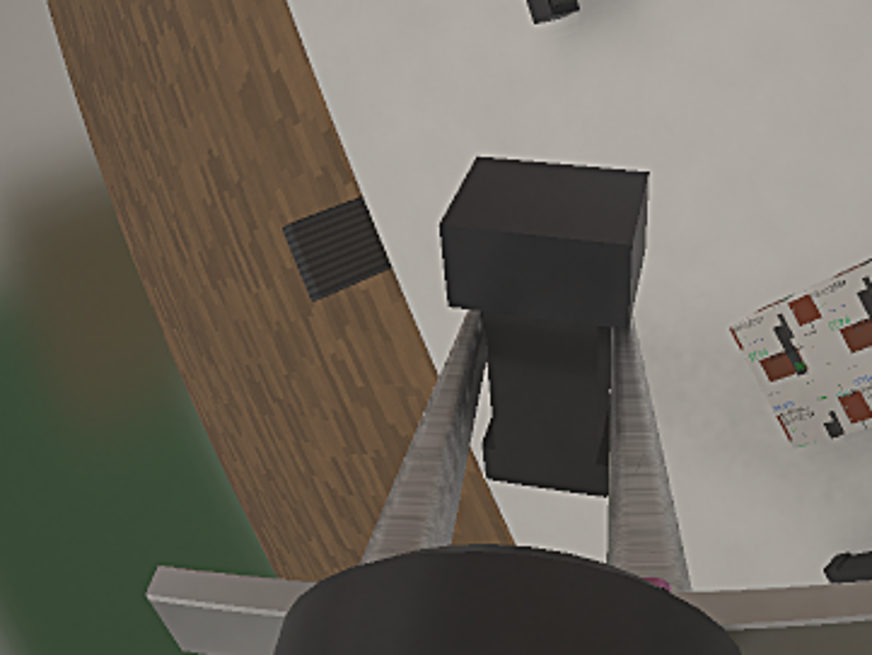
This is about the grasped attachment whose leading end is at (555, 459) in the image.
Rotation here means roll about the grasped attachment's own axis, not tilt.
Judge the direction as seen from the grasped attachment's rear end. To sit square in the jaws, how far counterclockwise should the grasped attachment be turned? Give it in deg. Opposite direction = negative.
8
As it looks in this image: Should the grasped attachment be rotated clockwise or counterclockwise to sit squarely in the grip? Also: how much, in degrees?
counterclockwise, 8°
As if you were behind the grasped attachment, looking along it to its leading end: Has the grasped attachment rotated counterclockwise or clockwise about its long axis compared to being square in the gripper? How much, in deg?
clockwise, 8°
